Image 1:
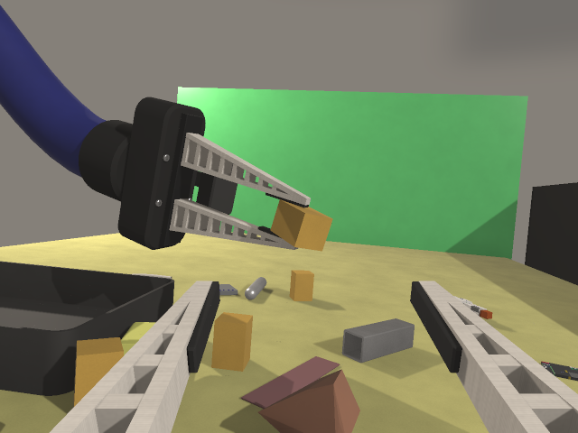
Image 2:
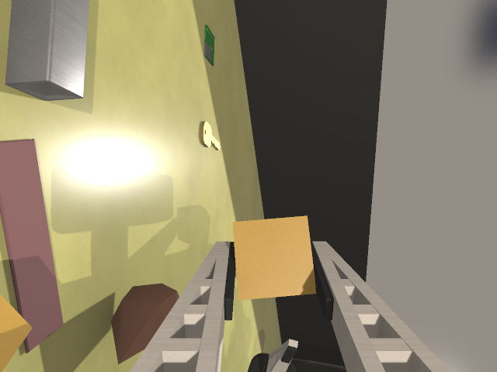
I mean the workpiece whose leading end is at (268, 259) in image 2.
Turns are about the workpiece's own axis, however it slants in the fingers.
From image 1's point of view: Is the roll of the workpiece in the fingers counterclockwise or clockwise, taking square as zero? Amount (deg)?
Clockwise, 5 deg
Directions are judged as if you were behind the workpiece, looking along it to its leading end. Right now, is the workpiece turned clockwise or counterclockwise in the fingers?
Counterclockwise
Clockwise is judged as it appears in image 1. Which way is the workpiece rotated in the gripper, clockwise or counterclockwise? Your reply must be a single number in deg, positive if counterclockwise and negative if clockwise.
-5
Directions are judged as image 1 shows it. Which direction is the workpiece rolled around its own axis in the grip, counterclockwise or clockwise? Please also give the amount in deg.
Clockwise, 5 deg
